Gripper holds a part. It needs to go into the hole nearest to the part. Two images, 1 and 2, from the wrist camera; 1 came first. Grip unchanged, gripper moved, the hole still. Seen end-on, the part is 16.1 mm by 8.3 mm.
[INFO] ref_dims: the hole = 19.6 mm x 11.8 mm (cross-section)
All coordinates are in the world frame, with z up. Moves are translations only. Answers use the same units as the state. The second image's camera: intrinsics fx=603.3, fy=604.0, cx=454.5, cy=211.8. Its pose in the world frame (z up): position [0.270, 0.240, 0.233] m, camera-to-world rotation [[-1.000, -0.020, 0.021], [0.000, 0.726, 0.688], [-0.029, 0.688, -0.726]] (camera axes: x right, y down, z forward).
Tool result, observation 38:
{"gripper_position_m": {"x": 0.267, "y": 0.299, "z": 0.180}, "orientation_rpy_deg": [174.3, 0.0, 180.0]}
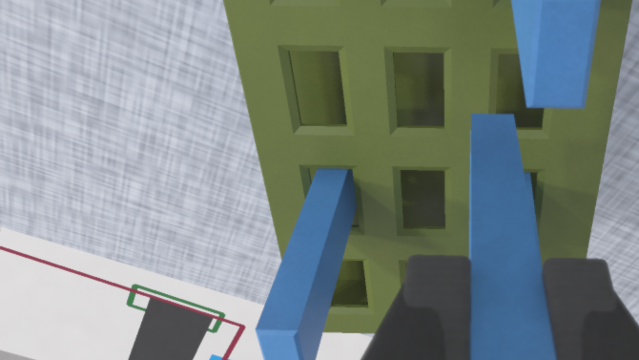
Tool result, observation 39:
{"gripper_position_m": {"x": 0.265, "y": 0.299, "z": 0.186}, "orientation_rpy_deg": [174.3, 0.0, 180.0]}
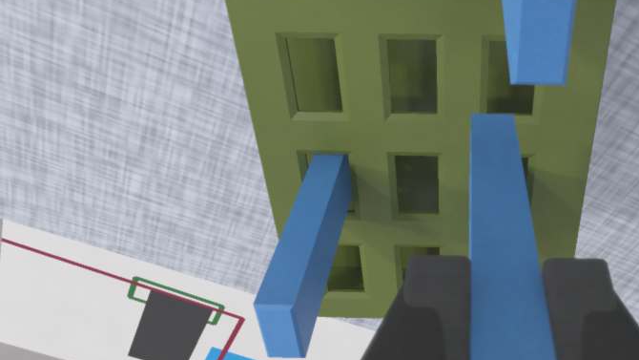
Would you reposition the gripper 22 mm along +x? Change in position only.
{"x": 0.022, "y": 0.000, "z": 0.000}

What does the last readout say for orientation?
[174.3, 0.0, 180.0]

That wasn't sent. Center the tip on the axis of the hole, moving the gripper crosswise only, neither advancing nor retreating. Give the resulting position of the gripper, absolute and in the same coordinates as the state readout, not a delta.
{"x": 0.259, "y": 0.299, "z": 0.186}
